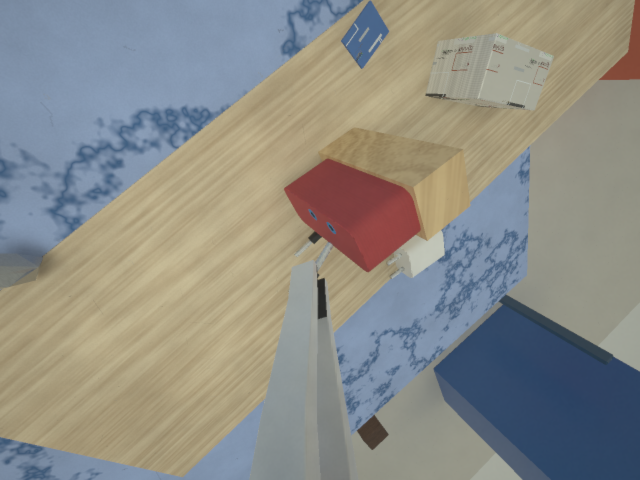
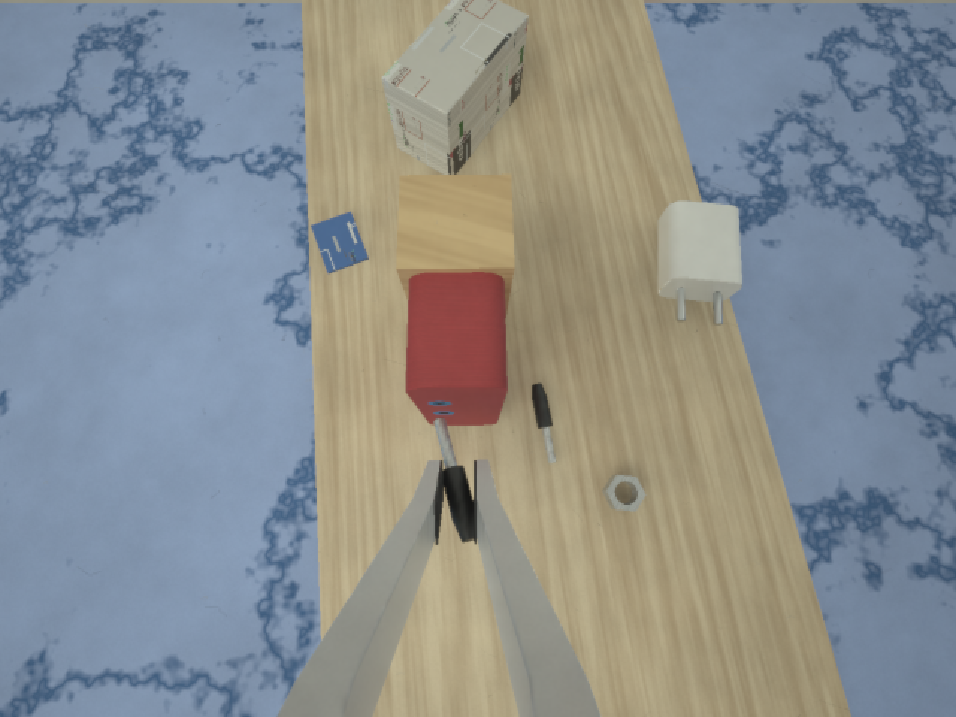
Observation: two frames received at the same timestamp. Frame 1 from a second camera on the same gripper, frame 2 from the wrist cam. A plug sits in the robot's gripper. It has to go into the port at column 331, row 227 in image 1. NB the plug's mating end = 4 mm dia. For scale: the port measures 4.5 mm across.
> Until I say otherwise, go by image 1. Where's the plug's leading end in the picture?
(331, 243)
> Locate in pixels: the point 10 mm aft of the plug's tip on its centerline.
(321, 258)
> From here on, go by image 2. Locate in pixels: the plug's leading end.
(439, 419)
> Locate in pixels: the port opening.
(439, 403)
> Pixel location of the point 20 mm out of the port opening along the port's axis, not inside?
(439, 459)
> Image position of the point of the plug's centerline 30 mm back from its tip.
(461, 507)
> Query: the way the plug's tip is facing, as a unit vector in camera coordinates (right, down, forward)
[-0.27, -0.84, 0.47]
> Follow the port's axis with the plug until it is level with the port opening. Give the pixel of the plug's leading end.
(439, 398)
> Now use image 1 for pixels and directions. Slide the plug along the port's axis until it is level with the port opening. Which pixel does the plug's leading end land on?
(341, 235)
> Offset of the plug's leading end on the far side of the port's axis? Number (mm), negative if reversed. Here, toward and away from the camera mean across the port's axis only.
-7.6
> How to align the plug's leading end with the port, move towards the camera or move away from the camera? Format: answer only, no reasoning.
Away
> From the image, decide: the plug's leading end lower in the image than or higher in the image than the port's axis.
Lower
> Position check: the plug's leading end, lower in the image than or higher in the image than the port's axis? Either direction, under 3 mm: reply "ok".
Lower
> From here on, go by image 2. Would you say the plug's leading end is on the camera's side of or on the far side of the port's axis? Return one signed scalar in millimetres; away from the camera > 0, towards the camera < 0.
-10.2
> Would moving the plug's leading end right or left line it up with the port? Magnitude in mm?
Right, 0.1 mm
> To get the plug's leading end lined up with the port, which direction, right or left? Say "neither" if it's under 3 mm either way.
neither
